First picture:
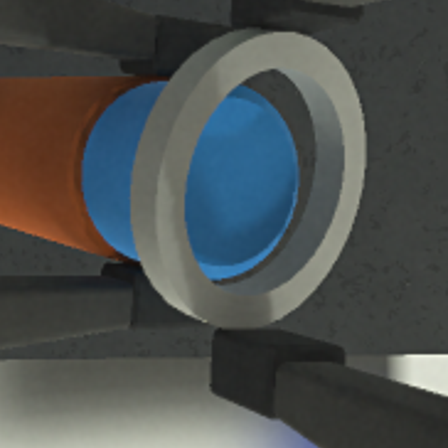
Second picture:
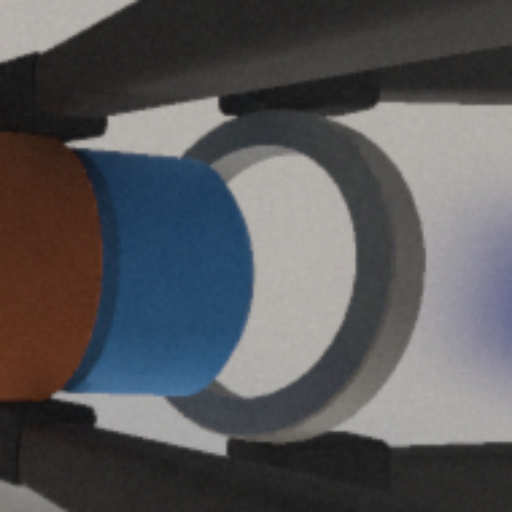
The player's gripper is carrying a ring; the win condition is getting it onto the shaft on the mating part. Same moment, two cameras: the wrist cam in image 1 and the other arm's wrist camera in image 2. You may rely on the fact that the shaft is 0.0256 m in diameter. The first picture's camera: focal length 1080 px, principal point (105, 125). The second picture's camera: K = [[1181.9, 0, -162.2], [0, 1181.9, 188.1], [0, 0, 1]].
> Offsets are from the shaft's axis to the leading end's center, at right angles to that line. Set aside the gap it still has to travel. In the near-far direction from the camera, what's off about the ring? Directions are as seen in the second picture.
It's too near the camera.
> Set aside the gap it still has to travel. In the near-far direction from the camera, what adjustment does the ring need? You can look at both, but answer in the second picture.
Move it farther from the camera.
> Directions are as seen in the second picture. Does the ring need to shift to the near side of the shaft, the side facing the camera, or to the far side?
far
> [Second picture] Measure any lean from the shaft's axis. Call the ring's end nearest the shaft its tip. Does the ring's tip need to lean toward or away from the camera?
It needs to lean away from the camera.
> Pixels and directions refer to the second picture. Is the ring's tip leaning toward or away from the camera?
It's leaning toward the camera.
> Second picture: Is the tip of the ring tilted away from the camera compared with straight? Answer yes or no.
no
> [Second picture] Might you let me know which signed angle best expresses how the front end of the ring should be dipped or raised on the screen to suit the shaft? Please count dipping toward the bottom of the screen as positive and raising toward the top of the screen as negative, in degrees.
+7°
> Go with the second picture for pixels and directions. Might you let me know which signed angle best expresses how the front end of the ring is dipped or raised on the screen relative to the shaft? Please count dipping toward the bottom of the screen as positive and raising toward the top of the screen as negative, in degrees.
-7°
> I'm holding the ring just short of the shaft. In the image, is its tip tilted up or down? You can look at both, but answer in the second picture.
Up
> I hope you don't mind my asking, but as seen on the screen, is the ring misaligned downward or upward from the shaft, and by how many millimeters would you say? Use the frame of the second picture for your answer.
Upward, 1 mm
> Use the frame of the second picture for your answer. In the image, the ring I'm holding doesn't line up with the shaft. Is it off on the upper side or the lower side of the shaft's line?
upper
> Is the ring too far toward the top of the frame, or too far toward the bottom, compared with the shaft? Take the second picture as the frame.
Too far toward the top
